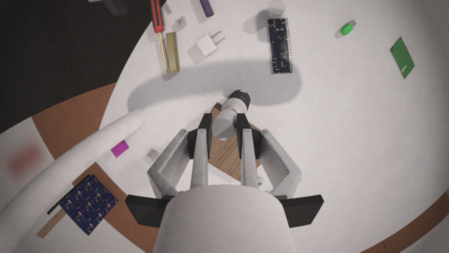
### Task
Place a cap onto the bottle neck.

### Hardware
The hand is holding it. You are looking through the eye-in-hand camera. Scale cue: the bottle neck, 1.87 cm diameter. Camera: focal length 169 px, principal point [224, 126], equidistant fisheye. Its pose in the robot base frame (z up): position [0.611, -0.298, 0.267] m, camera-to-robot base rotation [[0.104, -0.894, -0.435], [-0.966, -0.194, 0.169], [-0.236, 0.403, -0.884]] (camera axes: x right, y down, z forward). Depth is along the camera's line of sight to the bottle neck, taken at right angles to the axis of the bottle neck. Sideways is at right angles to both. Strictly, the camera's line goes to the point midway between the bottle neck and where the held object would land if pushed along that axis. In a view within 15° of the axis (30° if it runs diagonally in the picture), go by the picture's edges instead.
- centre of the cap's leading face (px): [228, 118]
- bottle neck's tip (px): [231, 115]
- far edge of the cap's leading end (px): [223, 126]
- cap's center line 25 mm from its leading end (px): [223, 128]
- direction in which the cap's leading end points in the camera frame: [0.21, -0.40, 0.89]
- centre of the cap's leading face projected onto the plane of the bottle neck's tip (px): [231, 113]

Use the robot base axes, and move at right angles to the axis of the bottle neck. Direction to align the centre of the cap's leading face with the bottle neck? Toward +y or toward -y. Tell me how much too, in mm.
-y, 0.2 mm

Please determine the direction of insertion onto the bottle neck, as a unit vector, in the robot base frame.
[0.00, 0.00, -1.00]

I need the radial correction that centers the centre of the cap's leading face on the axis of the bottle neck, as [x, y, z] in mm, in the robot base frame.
[-1.9, -0.2, 0.0]

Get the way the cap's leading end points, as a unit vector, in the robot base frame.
[0.00, 0.02, -1.00]
